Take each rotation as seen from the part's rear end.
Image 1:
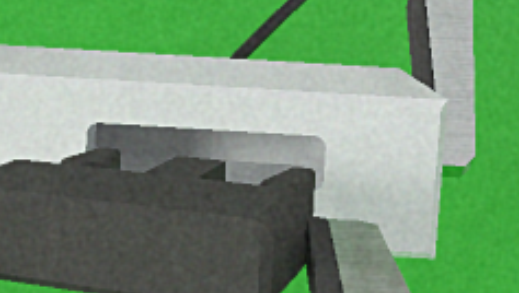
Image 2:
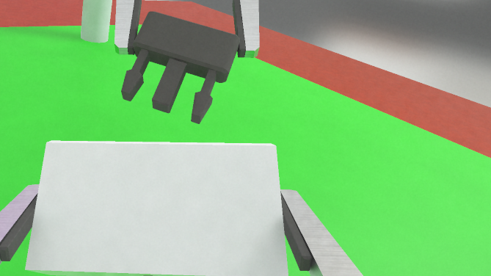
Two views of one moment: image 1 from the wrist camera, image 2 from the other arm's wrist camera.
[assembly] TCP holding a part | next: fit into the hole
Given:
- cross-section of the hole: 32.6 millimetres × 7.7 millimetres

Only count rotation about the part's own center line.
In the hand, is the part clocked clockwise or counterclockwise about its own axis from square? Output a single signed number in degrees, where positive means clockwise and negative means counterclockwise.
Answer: 0
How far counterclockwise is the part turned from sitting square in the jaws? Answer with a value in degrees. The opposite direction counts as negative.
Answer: 0
